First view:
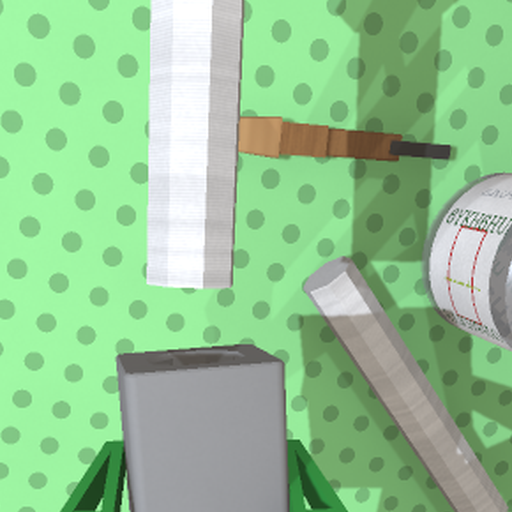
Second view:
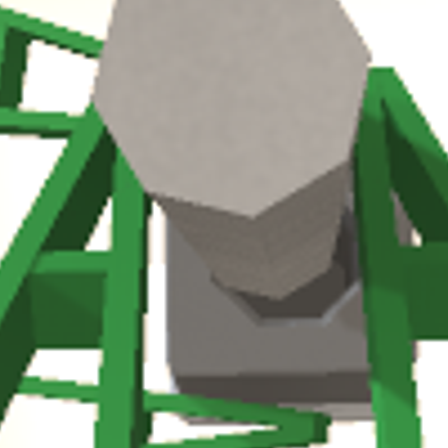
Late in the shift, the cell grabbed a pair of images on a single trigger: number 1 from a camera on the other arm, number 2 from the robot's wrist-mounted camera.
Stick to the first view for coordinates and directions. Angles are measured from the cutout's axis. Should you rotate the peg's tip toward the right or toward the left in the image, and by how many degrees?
Toward the right, 5.4°
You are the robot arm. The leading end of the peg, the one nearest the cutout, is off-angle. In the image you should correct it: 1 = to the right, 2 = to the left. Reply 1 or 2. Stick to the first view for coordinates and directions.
1
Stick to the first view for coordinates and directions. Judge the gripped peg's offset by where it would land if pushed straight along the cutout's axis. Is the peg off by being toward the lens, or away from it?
Toward the lens, 2.3 mm.
